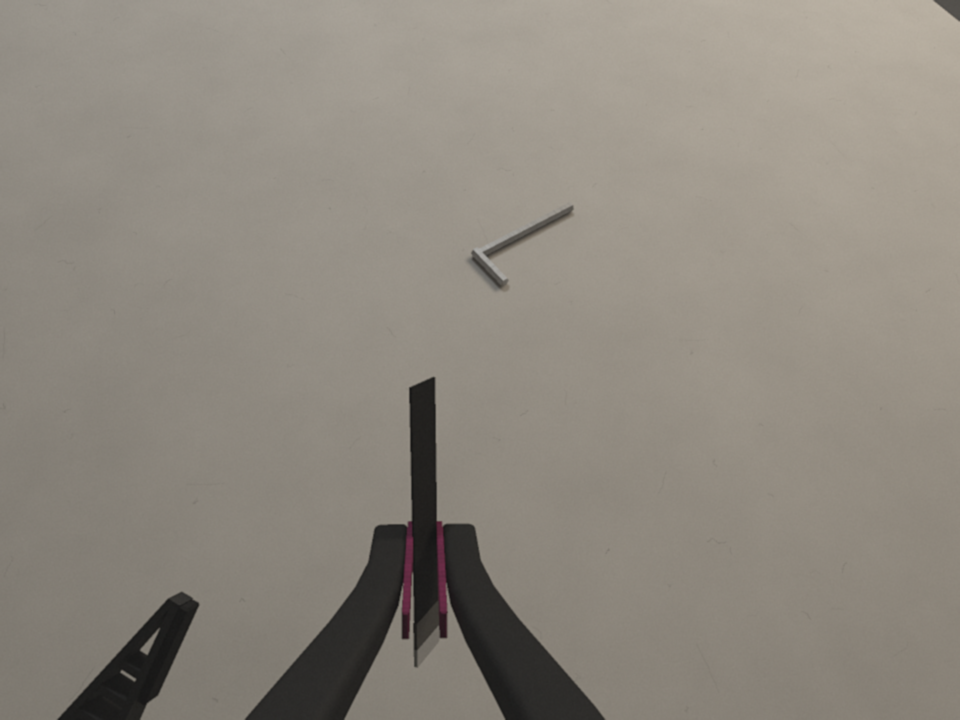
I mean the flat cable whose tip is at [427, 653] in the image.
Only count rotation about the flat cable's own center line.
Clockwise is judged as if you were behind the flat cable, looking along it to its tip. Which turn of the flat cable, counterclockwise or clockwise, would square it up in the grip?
counterclockwise
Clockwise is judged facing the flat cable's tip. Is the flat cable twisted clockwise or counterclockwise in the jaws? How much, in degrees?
counterclockwise, 27°
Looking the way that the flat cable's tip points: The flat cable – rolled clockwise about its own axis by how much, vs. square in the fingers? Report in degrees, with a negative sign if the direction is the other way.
+27
